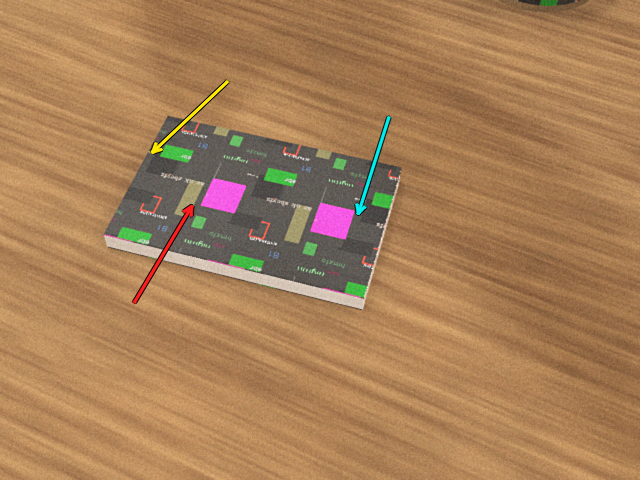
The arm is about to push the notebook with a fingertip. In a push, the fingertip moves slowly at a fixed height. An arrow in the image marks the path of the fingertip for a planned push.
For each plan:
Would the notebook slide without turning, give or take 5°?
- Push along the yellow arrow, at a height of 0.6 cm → No
